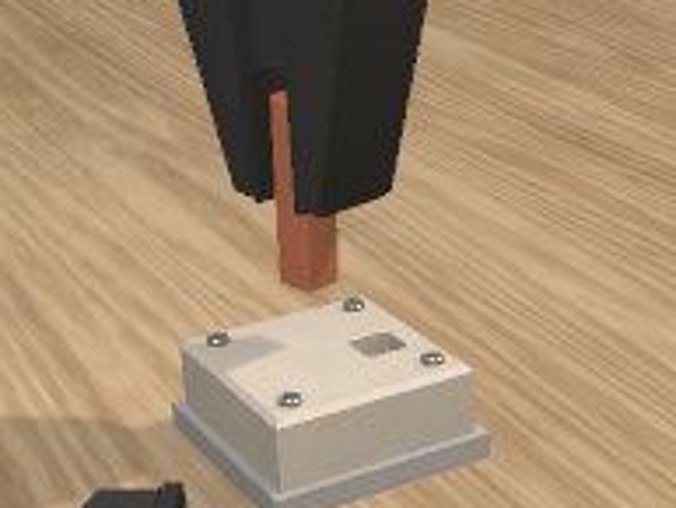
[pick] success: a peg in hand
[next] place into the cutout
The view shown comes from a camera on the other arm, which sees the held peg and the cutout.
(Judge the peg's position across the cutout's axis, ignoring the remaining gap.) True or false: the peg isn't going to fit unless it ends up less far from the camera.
True
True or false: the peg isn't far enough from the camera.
False
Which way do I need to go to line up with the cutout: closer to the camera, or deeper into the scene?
Closer to the camera.
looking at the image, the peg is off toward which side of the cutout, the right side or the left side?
the left side
